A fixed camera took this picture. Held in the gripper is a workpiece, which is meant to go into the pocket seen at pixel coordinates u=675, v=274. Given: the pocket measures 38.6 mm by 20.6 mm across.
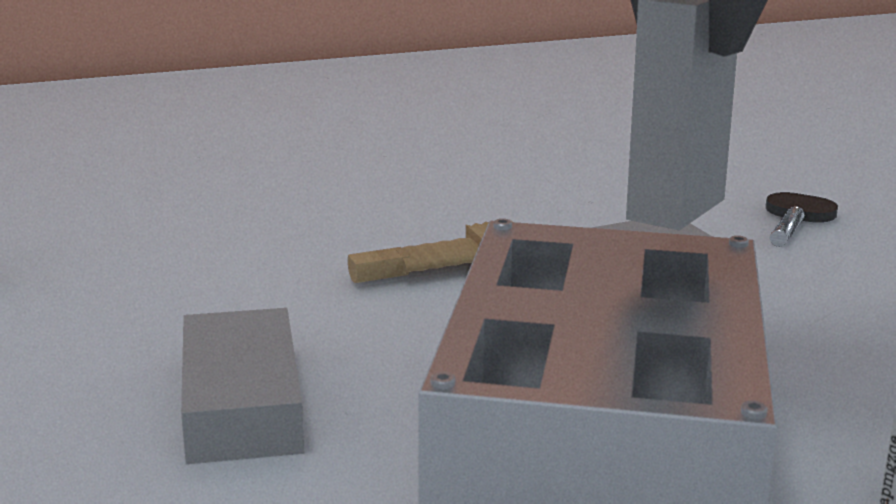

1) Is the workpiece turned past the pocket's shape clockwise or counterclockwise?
clockwise
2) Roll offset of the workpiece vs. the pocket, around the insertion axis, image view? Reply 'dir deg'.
cw 23.3
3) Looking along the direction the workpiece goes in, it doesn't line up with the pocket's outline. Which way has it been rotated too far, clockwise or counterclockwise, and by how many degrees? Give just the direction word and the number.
clockwise 23.3
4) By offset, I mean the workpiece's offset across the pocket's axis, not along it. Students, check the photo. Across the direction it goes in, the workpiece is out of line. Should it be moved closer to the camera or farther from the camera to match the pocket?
Closer
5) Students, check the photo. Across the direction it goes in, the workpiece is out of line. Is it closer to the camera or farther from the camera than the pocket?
Farther
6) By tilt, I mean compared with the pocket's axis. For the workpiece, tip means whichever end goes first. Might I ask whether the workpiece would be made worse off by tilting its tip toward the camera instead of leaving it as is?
Yes
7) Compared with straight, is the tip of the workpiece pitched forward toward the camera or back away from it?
The tip is pitched forward toward the camera.
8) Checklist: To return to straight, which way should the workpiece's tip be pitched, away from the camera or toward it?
The tip should be pitched 2.0° away from the camera.
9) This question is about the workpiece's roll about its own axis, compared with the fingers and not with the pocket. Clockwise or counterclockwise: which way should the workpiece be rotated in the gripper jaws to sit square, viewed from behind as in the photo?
Clockwise
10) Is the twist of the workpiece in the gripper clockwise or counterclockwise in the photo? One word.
counterclockwise
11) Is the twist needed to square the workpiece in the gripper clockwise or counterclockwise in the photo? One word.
clockwise
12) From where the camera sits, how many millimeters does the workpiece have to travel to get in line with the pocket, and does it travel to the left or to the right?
1.5 mm, to the right
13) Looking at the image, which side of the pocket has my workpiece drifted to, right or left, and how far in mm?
Left, 1.5 mm
